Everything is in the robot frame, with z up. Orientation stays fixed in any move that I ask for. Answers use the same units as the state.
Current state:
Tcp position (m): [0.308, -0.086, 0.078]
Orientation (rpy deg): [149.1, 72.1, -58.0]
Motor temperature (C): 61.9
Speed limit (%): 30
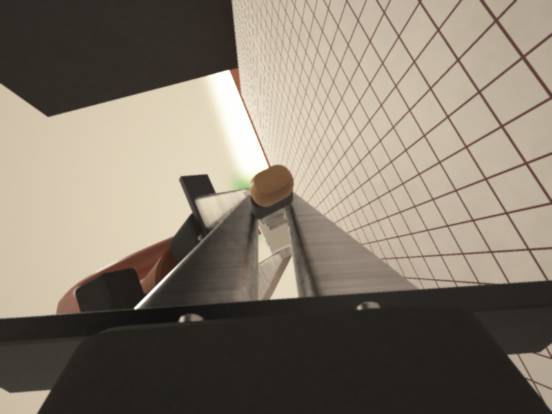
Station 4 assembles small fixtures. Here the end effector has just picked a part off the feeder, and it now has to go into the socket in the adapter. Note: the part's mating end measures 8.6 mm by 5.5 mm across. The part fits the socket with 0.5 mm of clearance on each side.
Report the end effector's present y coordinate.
-0.086
